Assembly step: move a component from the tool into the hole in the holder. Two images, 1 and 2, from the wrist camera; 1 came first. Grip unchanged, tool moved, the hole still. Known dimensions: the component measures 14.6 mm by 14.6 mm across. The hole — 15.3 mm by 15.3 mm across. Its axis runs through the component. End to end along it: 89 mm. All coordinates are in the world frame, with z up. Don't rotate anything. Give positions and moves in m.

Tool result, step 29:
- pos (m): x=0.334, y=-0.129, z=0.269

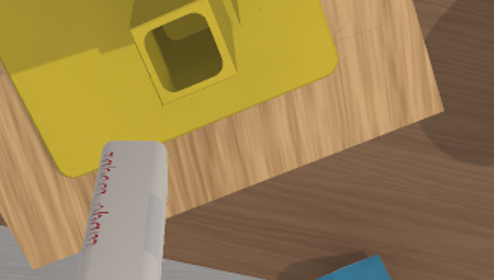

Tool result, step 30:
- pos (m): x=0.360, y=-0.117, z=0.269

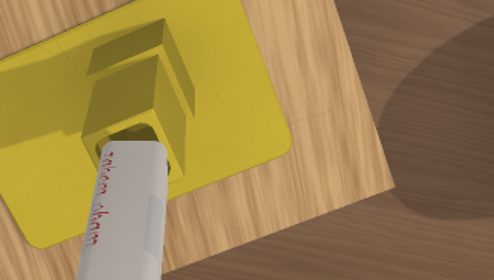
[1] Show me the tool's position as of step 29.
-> x=0.334, y=-0.129, z=0.269
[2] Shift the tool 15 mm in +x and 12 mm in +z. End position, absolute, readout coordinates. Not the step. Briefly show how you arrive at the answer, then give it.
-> Now at x=0.360, y=-0.117, z=0.269
Move by x=0.015, y=0.000, z=0.012
x: 0.360 + 0.015 = 0.375
y: -0.117 + 0.000 = -0.117
z: 0.269 + 0.012 = 0.281
Answer: x=0.375, y=-0.117, z=0.281
